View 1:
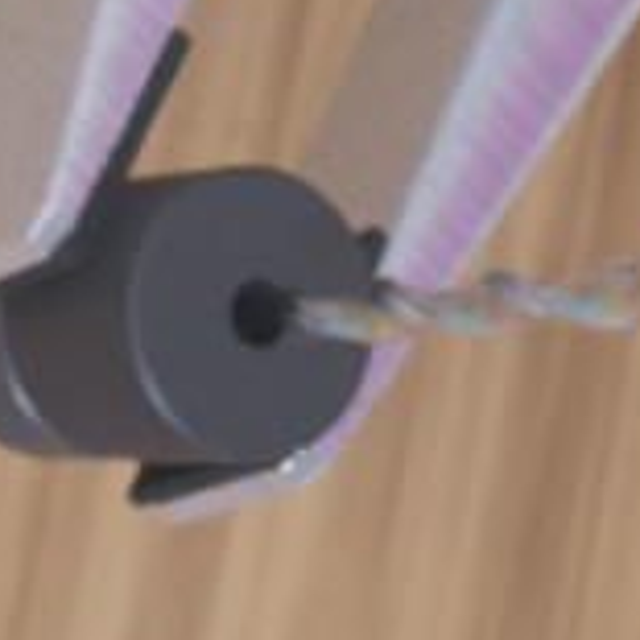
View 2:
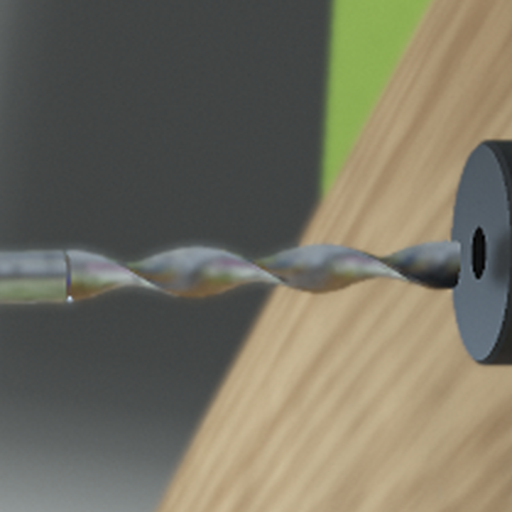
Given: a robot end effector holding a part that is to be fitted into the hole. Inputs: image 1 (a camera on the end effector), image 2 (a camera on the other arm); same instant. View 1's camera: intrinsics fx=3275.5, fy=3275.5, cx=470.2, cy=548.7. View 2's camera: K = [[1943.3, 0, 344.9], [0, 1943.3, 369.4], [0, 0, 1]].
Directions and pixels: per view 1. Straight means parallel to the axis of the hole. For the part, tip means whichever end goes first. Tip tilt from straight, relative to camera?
4° toward the camera.

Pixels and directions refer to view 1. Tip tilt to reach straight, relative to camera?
4° away from the camera.

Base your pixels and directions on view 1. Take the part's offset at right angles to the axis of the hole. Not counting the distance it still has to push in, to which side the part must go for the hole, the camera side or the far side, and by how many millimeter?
To the camera side, 1.1 mm.

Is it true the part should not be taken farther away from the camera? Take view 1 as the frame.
Yes

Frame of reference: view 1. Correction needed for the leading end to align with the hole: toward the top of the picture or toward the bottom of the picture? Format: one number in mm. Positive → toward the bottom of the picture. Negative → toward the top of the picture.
-0.2

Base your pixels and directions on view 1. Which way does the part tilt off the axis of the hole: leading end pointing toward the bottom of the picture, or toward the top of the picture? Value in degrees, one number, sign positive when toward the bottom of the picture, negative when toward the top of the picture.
1
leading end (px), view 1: [294, 315]
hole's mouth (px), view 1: [258, 313]
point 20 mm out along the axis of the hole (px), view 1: [472, 303]
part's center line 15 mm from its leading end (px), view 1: [467, 303]
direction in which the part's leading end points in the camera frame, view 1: [-0.66, -0.01, 0.75]
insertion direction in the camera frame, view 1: [-0.61, -0.03, 0.79]
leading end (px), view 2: [456, 265]
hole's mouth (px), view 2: [478, 253]
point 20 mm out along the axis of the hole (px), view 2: [216, 249]
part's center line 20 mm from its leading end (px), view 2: [195, 272]
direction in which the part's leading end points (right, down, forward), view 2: [0.96, -0.04, 0.26]
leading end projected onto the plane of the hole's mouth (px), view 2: [481, 265]
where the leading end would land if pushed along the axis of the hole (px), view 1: [275, 316]

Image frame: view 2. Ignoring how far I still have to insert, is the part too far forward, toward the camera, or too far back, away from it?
It's too far forward.

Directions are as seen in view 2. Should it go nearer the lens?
No

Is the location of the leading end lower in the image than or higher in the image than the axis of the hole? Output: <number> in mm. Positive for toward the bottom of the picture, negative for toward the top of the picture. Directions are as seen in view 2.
0.9

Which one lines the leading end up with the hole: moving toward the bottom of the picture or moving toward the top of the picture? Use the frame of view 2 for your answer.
up

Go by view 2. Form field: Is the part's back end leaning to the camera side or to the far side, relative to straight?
The back end leans 3° to the camera side.
